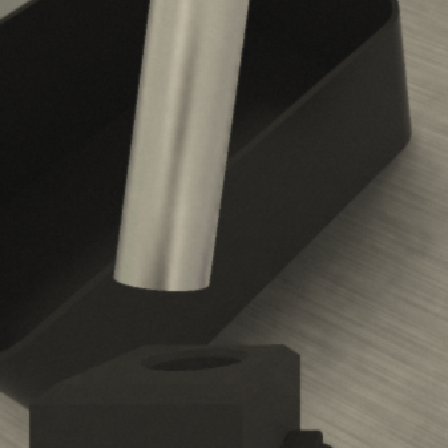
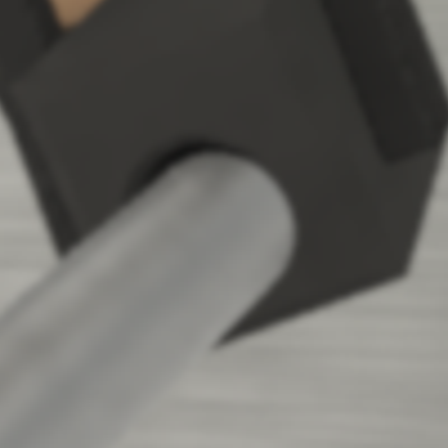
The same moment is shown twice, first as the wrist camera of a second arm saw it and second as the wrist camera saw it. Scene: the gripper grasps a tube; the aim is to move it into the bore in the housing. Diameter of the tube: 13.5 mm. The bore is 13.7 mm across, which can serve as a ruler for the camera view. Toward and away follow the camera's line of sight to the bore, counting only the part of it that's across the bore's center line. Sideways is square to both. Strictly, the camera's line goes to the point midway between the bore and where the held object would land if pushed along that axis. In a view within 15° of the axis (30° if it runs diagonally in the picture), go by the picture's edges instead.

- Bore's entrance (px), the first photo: (196,358)
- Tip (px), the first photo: (162,280)
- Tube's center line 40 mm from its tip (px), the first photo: (198,18)
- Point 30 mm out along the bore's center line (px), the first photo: (194,164)
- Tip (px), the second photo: (221,226)
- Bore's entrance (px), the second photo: (204,214)
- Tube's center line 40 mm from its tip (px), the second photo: (44,390)
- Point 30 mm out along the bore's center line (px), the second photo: (141,322)
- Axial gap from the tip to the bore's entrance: 12.2 mm
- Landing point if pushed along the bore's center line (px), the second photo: (243,187)
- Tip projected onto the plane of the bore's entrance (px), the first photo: (163,360)

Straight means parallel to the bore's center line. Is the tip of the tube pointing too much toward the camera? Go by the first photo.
No

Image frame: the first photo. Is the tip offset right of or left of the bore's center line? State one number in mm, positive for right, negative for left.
-4.7

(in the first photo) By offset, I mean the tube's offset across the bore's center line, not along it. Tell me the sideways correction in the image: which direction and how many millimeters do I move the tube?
Right, 4.7 mm

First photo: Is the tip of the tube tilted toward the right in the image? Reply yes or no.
no

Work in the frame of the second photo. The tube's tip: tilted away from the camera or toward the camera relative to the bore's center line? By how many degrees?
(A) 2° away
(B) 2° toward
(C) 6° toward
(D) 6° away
C

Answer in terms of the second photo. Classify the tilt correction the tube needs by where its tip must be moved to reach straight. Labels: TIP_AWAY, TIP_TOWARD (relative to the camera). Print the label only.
TIP_AWAY
